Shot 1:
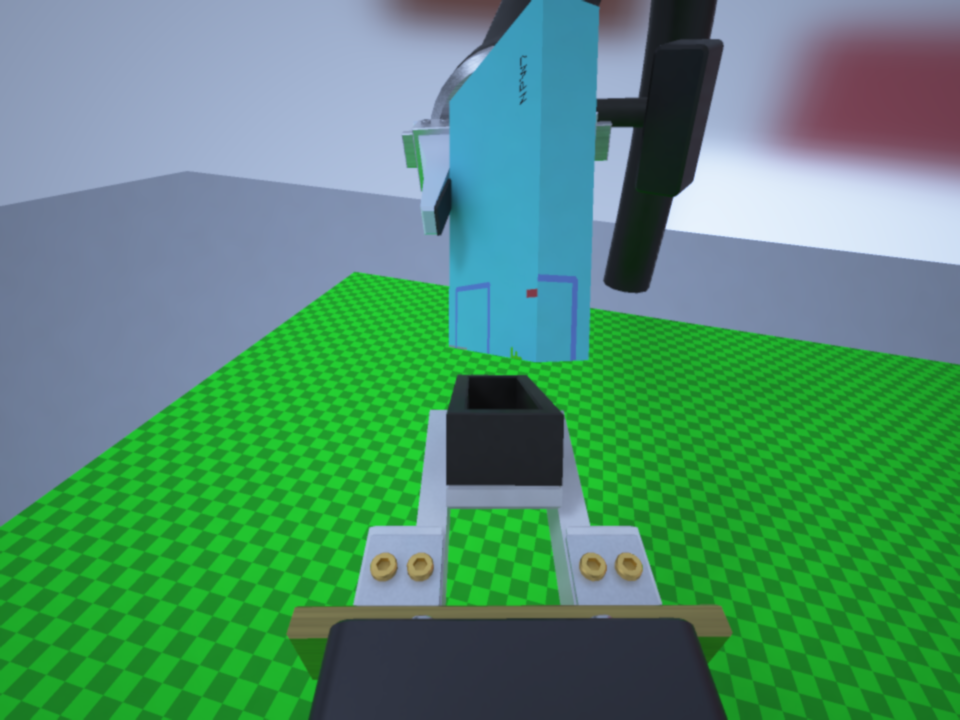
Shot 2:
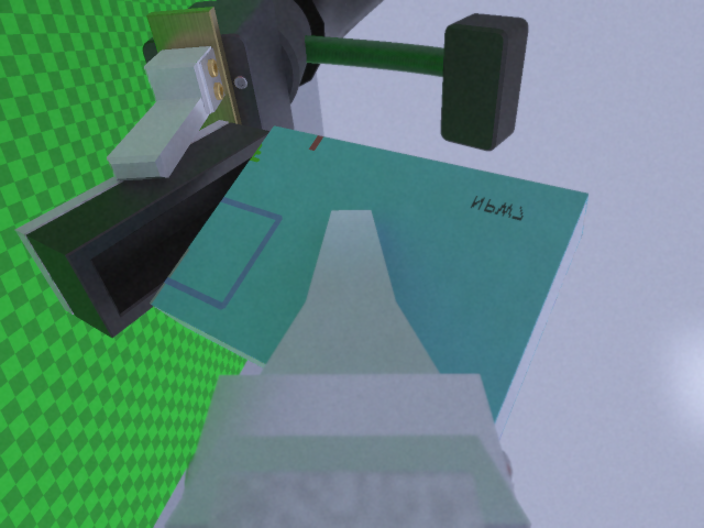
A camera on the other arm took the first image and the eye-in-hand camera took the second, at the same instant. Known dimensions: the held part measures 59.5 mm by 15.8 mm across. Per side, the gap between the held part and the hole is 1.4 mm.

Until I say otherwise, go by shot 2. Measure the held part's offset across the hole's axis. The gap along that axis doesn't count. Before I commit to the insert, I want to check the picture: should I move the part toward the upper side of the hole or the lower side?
Move it toward the lower side in the picture.
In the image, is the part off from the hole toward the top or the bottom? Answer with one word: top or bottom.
top
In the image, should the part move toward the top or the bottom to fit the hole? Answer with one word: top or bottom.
bottom
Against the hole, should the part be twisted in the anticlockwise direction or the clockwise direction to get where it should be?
clockwise
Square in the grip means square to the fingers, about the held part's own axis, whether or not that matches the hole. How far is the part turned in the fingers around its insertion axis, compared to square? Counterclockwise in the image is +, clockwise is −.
31°
